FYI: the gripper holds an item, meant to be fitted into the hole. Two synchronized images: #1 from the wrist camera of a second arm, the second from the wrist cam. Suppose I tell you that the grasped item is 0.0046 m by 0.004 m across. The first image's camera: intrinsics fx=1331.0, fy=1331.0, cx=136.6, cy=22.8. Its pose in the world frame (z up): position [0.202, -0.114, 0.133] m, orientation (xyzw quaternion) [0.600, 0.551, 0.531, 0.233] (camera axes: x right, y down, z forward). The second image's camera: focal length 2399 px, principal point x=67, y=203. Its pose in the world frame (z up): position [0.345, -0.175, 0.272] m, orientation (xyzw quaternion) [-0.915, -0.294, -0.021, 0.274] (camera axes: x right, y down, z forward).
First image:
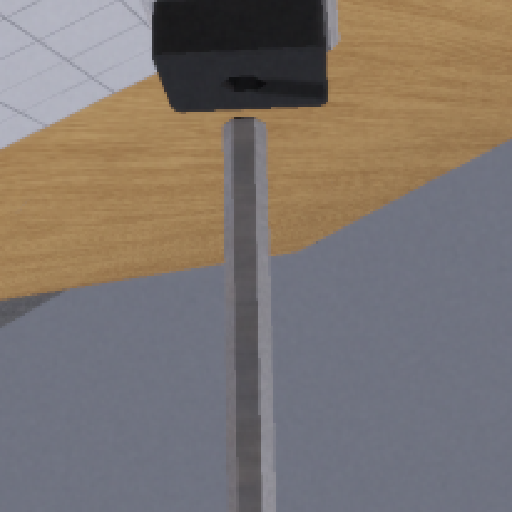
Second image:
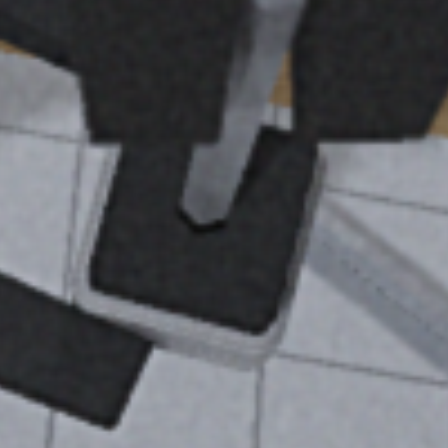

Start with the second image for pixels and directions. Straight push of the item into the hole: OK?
Yes. It's lined up and straight, so slide it straight in.
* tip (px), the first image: x=244, y=122
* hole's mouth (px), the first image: x=243, y=83
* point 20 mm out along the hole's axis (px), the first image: x=247, y=269
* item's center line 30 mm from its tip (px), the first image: x=249, y=417
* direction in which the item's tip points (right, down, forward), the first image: [0.01, -0.92, 0.40]
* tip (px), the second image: x=206, y=199
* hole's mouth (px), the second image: x=203, y=208
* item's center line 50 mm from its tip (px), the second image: x=245, y=70
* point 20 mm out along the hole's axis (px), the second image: x=216, y=165
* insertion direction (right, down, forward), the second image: [0.01, 0.17, 0.99]
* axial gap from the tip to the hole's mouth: 4.3 mm
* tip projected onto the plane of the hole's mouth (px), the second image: x=203, y=208
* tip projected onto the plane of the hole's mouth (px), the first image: x=243, y=83
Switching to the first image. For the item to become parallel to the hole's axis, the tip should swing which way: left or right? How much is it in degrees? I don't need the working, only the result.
0 degrees
